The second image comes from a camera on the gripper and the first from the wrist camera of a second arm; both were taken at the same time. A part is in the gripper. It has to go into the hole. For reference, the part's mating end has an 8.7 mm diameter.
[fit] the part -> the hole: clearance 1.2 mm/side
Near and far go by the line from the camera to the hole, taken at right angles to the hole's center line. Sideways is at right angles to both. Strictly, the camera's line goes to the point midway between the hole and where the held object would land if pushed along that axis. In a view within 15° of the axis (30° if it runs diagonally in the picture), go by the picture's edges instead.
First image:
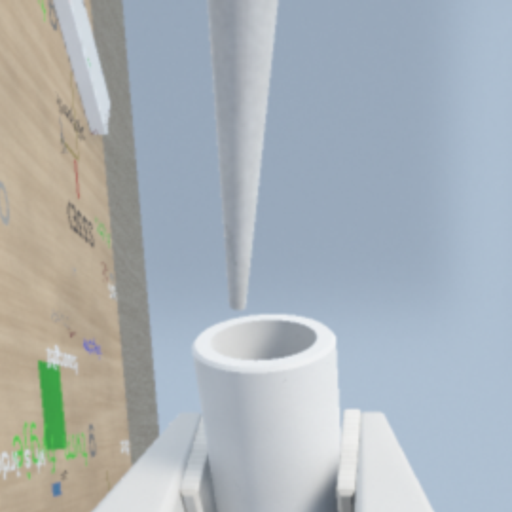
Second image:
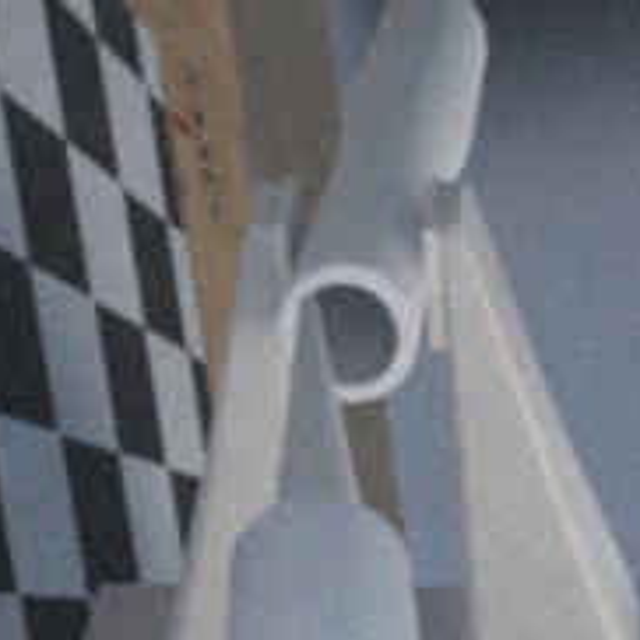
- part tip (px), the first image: (237, 306)
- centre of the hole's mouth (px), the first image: (264, 338)
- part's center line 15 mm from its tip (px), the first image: (239, 164)
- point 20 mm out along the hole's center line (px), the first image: (243, 132)
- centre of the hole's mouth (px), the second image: (346, 336)
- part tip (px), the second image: (308, 302)
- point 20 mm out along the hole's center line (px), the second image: (322, 416)
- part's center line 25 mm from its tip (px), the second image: (314, 427)
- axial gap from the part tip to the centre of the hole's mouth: 2 mm
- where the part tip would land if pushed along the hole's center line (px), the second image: (310, 295)
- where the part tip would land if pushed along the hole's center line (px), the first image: (239, 323)
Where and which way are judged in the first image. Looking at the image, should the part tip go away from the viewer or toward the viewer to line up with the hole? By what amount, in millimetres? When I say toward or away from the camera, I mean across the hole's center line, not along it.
5 mm toward
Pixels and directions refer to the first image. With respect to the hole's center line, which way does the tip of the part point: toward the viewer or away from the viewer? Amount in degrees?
7 deg away
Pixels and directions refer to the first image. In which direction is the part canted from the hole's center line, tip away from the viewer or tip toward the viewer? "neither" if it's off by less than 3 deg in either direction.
away
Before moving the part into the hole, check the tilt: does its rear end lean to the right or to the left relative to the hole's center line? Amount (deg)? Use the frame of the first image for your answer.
7 deg right
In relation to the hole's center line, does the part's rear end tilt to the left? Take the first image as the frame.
no
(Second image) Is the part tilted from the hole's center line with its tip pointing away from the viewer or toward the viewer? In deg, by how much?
2 deg toward
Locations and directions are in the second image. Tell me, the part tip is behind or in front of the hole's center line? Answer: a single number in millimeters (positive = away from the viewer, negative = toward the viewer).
-3
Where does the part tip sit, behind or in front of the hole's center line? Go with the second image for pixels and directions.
in front
